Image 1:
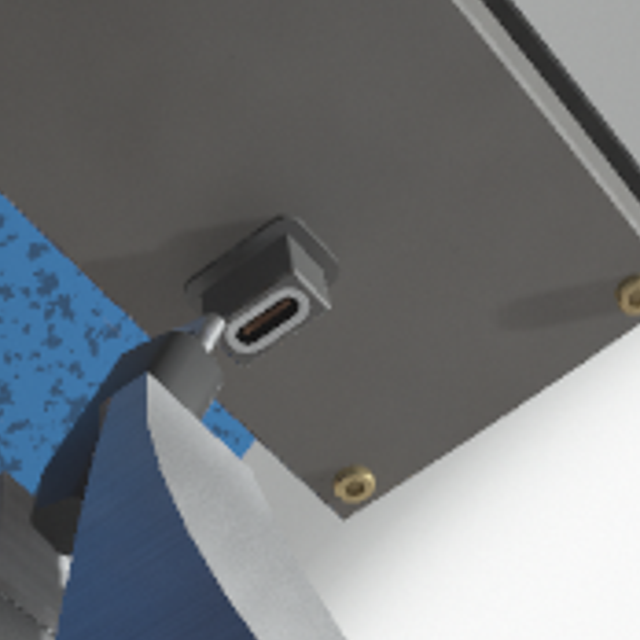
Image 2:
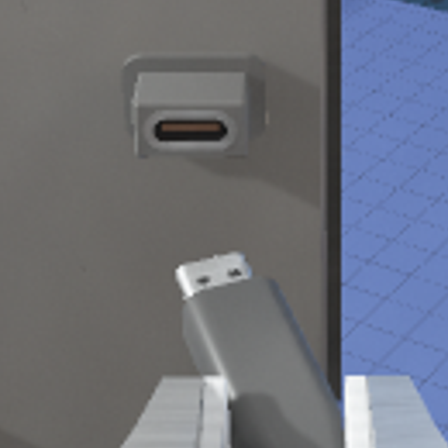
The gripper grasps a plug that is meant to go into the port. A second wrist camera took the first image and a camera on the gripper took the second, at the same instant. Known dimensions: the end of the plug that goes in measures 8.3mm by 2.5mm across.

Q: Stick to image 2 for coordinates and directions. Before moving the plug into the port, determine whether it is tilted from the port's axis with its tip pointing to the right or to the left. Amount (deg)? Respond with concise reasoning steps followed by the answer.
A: Tip at (209, 264)
20 mm back along its center line: (268, 391)
If it were straight, that would be at (200, 369)
The difference has a component of 71.1 px to the right
At about 9.6 px/mm, that's 71.1 / 9.6 = 7.4 mm
Its back end leans asin(7.4 / 20) = 22° that way, so its tip points to the left
Final answer: left, 22°
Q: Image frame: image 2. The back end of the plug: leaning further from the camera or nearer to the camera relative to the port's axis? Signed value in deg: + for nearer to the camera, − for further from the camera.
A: -10
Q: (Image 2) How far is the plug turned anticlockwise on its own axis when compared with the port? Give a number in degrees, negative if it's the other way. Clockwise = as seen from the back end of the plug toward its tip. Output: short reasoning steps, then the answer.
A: Across its tip, its midline runs from (175, 272) to (243, 256)
Matched to the port, that would run from (175, 272) to (243, 256)
So it's rolled about 0°
Final answer: 0
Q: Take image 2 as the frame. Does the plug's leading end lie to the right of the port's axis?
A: yes
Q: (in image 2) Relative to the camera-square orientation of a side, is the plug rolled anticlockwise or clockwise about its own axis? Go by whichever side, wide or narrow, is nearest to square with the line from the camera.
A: clockwise
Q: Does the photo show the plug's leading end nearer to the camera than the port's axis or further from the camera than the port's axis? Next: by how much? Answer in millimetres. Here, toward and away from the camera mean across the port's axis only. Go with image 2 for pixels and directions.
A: further, 10.7 mm
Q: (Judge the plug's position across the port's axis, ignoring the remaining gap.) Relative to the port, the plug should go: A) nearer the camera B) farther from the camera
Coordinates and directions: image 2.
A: A
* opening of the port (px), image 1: (267, 320)
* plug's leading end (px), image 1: (195, 330)
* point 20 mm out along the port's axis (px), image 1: (284, 425)
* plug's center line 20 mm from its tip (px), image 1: (123, 445)
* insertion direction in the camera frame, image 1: [-0.03, -0.44, 0.90]
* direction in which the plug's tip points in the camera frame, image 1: [0.37, -0.46, 0.81]
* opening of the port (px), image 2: (190, 130)
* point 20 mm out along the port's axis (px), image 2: (178, 218)
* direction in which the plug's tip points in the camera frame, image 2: [-0.37, -0.58, 0.73]
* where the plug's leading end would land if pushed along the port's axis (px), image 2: (214, 212)
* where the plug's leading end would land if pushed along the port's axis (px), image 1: (190, 272)
